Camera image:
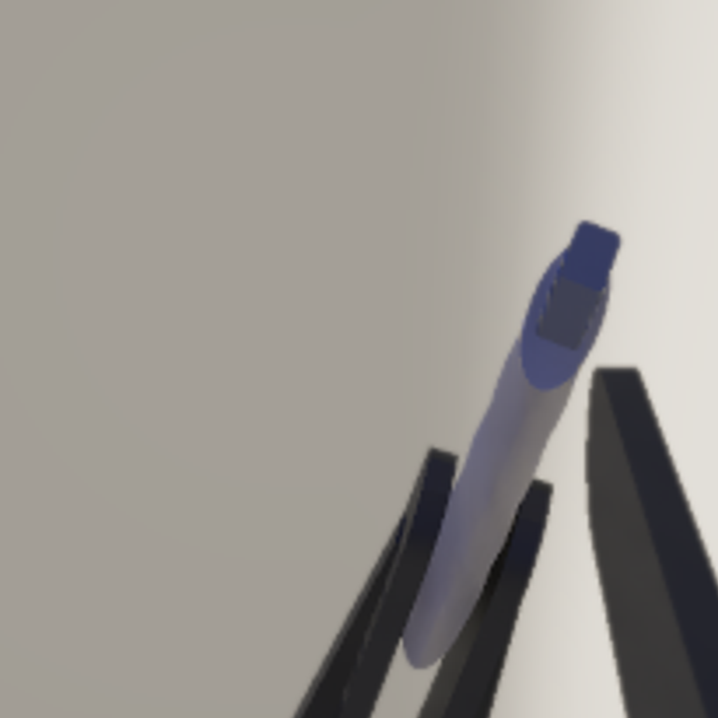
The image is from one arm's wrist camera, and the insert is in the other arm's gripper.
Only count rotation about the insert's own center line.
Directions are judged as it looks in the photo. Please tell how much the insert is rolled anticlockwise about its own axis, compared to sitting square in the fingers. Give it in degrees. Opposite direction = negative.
-6.5
